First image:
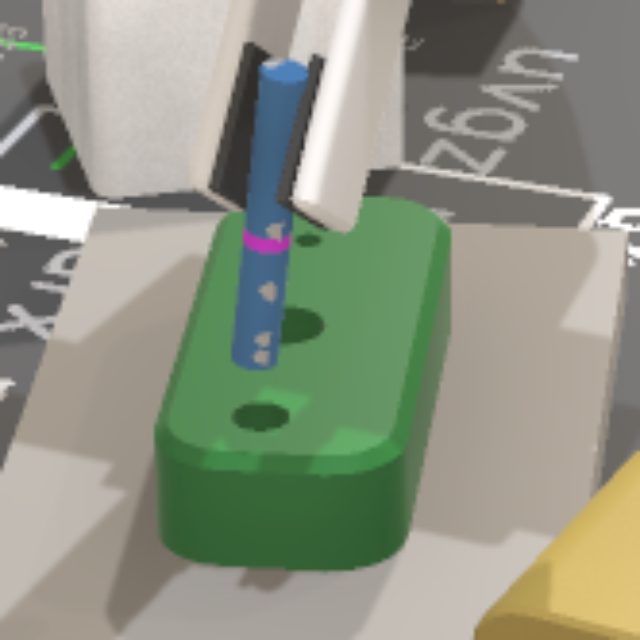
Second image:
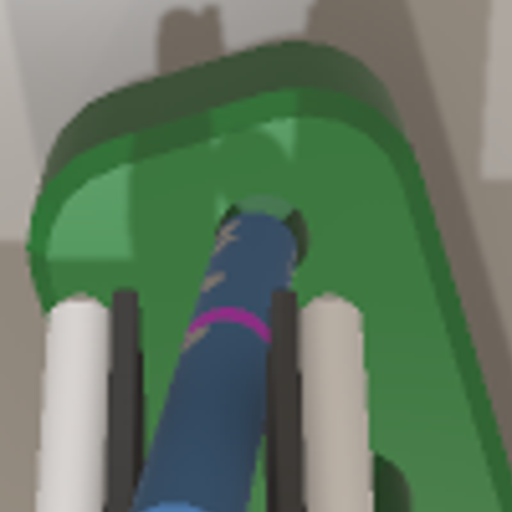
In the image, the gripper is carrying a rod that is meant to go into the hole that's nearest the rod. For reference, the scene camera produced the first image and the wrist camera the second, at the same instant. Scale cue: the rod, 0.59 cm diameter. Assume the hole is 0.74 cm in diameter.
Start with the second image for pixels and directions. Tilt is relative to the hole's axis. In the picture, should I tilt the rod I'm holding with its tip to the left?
Yes
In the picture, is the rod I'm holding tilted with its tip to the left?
No
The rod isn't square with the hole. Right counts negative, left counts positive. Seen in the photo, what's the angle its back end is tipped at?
7°
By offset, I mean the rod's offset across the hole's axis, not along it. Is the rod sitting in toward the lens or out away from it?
in
